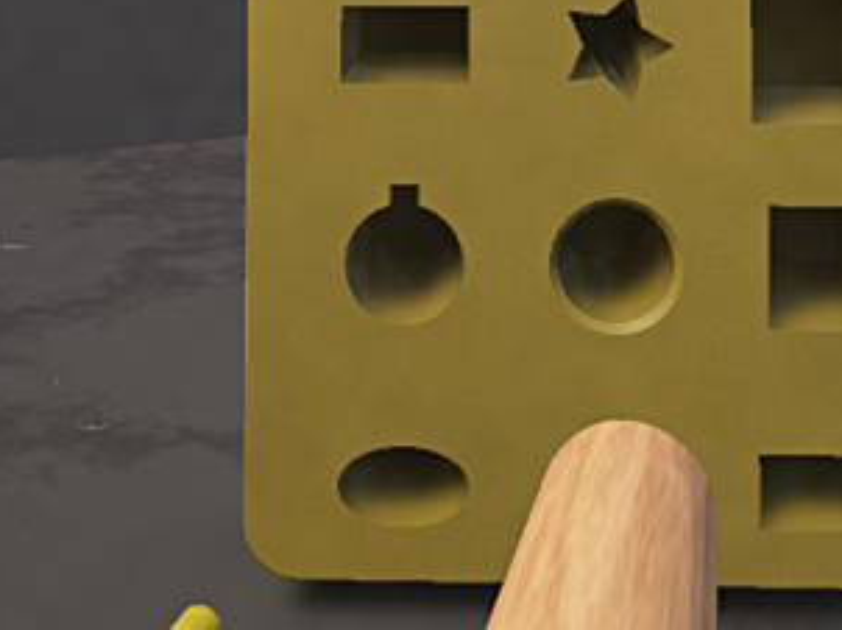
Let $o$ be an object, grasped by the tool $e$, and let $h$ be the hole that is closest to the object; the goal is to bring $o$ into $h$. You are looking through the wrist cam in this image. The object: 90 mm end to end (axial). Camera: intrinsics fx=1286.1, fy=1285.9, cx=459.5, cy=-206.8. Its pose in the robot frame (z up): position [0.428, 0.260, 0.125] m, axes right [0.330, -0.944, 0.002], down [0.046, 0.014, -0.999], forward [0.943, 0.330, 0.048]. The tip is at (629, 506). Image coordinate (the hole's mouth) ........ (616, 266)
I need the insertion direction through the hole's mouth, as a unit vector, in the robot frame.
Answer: [0.95, 0.30, 0.00]
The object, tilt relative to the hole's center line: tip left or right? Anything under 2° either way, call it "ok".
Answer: right
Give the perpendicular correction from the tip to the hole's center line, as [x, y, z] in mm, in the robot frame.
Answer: [2.0, -6.3, -3.3]
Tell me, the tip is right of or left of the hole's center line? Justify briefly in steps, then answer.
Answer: Tip at (629, 506), hole at (616, 266)
Gap along the axis ≈ 84.1 mm
Pushed straight in, it lands at (575, 245)
Its miss has a component of 34.3 px left
Scale that way ≈ 6.15 px/mm
Offset = 34.3 / 6.15 = 5.6 mm
=> left
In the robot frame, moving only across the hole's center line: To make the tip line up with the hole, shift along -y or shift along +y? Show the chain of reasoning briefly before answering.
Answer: Move right ≈ 5.6 mm, along [0.29, -0.92, 0.25]
Move farther from the camera ≈ 4.8 mm, along [0.07, -0.23, -0.97]
y: 5.6 × -0.92 + 4.8 × -0.23 = -6.3 mm
=> -y
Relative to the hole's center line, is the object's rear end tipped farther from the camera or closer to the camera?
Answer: closer
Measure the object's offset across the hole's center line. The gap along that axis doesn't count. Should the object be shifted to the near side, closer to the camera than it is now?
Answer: No
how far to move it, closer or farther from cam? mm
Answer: farther, 4.8 mm
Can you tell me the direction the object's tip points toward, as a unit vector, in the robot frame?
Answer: [0.99, 0.13, -0.11]
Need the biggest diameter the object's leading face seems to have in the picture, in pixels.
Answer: 145 px
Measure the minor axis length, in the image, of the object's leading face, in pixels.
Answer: 128 px
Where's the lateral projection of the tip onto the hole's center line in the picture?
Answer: (697, 542)
